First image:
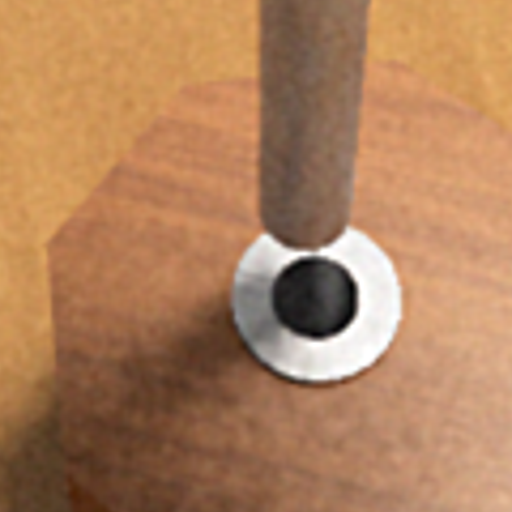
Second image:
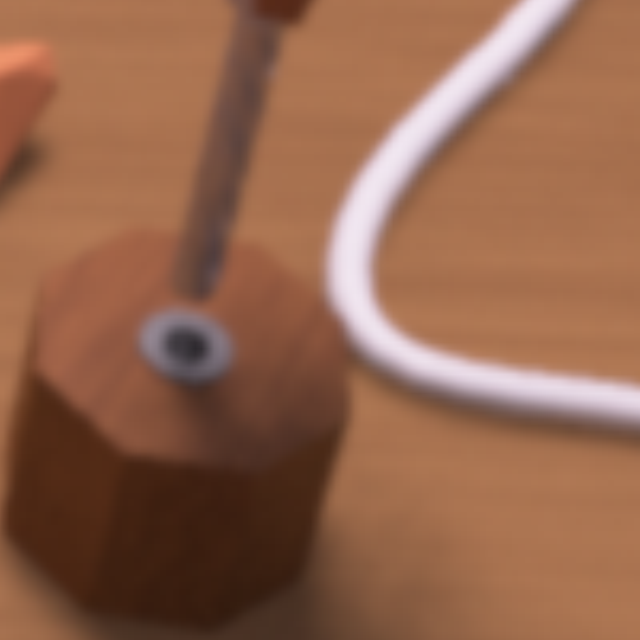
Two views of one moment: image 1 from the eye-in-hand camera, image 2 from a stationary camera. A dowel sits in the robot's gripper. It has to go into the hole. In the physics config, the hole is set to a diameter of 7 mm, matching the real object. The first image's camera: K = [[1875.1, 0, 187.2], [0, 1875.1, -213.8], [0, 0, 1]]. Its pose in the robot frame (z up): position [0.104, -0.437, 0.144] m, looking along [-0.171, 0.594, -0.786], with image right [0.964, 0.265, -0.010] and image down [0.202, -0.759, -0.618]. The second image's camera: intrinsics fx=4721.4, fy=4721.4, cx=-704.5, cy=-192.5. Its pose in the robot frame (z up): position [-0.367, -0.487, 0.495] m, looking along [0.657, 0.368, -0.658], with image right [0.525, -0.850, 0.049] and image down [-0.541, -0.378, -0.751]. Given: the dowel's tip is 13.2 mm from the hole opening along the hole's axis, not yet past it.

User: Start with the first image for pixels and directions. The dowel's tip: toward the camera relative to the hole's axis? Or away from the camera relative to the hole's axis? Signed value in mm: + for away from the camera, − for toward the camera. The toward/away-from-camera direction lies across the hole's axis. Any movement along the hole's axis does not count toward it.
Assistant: 1.0

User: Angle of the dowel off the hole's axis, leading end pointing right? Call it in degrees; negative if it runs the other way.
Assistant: 1
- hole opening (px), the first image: (315, 297)
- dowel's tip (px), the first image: (305, 208)
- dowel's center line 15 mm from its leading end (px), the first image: (309, 108)
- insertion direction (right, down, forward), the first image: [0.01, 0.62, 0.79]
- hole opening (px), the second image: (186, 344)
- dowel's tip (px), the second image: (193, 285)
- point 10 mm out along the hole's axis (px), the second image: (198, 296)
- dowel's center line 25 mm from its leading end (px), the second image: (224, 162)
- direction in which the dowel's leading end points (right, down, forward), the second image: [-0.04, 0.74, 0.67]
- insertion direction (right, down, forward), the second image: [-0.05, 0.75, 0.66]
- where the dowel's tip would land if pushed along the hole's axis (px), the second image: (177, 349)
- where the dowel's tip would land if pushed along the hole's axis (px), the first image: (298, 283)

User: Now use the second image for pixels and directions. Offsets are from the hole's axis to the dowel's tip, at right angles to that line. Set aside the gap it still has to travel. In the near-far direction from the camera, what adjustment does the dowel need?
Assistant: Move it farther from the camera.

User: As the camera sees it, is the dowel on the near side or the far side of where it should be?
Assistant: the near side
